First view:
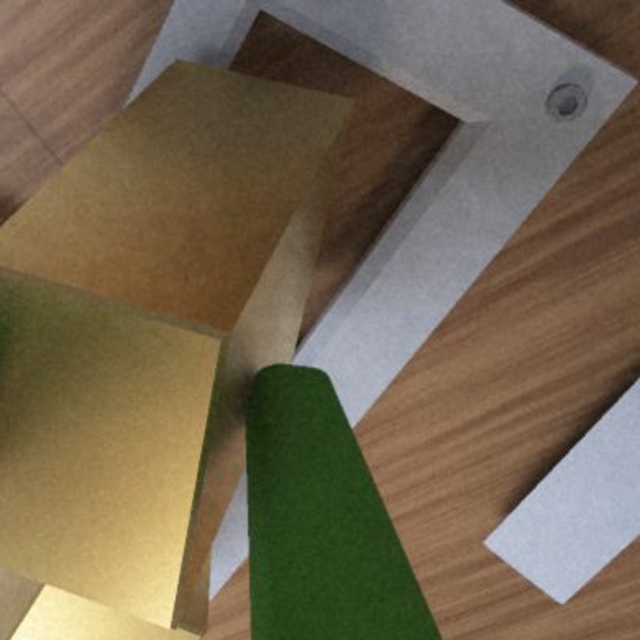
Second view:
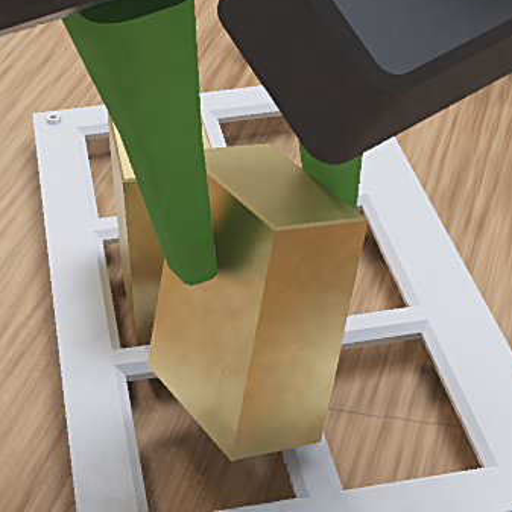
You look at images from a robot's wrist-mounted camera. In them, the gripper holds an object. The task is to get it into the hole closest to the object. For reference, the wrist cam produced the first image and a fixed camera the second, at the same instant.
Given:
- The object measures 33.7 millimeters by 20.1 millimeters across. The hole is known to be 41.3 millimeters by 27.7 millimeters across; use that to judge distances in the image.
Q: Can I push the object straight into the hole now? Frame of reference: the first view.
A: No. Tilt the object's back end 15 degrees to the right, pivoting on its leading end. Twist it 20 degrees clockwise, as seen from its back end. Move the object 4 mm to the right and 3 mm further from the camera. Then guide it straight in.
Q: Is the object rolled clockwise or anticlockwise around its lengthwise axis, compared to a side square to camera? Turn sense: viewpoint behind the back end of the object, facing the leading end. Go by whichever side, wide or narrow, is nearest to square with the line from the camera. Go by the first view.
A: anticlockwise
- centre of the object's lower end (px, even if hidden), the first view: [240, 215]
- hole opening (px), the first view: [274, 218]
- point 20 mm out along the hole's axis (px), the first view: [276, 300]
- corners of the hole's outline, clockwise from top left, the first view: [260, 12], [468, 127], [285, 378], [107, 296]
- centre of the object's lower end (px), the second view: [231, 404]
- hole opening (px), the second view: [205, 427]
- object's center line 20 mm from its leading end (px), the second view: [247, 314]
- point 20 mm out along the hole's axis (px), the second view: [200, 347]
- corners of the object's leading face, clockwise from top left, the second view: [150, 367], [230, 354], [316, 443], [231, 461]
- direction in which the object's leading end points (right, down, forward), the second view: [-0.16, 0.93, 0.33]
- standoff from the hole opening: 6 mm
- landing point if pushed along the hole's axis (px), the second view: [232, 426]
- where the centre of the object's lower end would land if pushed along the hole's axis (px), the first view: [241, 194]
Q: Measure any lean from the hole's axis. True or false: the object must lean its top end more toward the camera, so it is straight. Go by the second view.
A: True
